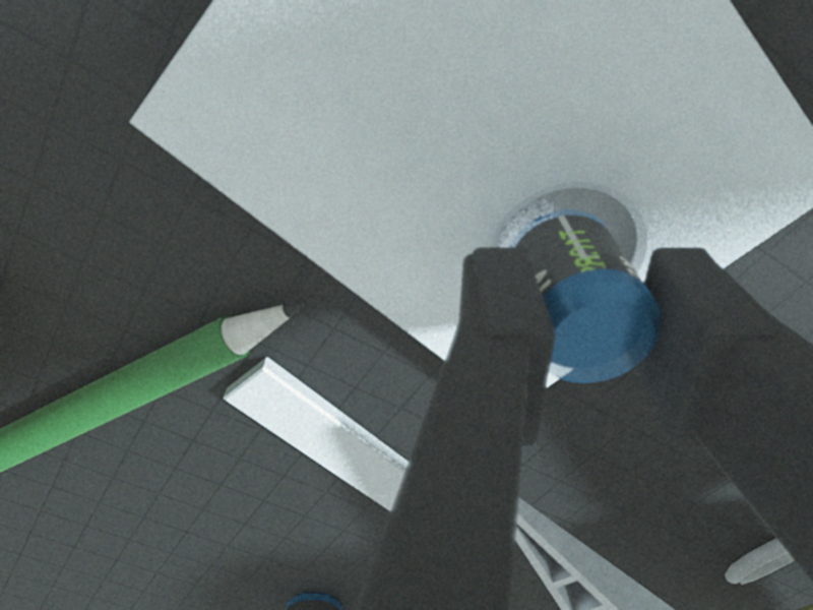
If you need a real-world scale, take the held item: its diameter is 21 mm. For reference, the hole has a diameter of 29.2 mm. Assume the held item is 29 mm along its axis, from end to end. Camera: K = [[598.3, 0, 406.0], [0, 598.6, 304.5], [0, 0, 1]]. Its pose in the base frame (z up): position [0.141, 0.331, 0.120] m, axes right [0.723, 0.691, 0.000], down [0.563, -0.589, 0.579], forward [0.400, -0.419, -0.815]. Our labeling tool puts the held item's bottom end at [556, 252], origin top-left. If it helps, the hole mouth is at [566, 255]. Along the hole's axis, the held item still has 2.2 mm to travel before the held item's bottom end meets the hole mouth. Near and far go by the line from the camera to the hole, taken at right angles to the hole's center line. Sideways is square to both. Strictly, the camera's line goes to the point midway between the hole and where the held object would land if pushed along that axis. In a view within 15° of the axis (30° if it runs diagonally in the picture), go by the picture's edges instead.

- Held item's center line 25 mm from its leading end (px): [593, 328]
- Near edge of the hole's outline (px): [543, 197]
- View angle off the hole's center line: 33.8°
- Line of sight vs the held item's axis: 34.3°
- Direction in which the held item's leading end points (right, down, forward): [-0.04, -0.58, 0.82]
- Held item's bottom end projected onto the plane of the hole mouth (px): [554, 246]
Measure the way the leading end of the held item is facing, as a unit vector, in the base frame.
[-0.03, -0.03, -1.00]
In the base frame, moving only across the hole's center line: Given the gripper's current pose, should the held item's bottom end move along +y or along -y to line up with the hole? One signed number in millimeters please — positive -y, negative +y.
-0.5
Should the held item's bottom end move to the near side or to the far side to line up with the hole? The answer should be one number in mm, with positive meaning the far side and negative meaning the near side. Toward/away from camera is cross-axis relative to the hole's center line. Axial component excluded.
3.1
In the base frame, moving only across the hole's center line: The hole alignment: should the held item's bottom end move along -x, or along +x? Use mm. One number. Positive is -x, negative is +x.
-3.5
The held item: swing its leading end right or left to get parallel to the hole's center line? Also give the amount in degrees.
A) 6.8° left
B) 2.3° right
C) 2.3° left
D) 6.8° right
B
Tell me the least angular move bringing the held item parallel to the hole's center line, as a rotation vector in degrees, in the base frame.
[2, -2, 0]
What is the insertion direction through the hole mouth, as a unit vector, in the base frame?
[0.00, 0.00, -1.00]
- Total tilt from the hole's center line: 2.5°
